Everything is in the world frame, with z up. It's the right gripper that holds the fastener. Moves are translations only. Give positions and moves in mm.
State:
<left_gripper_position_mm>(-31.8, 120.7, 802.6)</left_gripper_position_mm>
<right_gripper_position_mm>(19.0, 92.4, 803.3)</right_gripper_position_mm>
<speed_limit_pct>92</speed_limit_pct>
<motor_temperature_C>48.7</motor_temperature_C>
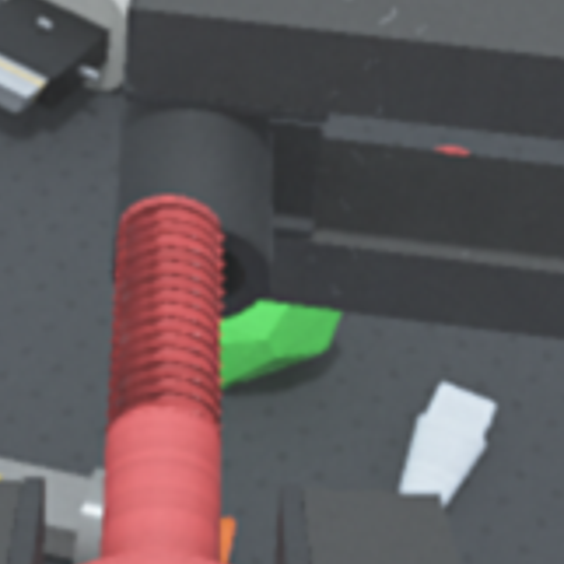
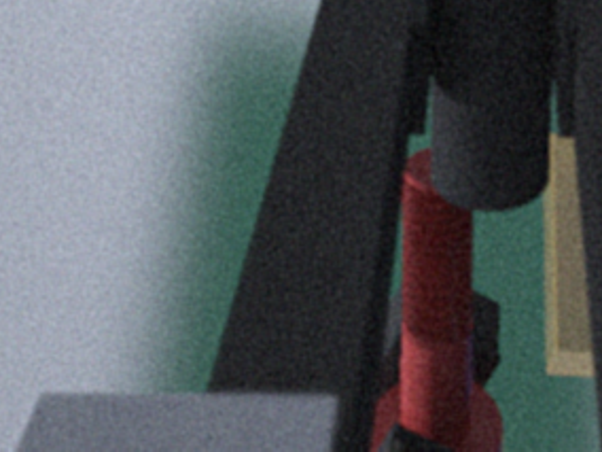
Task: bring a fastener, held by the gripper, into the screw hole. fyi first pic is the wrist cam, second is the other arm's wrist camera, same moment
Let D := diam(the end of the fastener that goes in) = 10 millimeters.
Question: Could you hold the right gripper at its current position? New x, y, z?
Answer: (19.0, 92.4, 803.3)
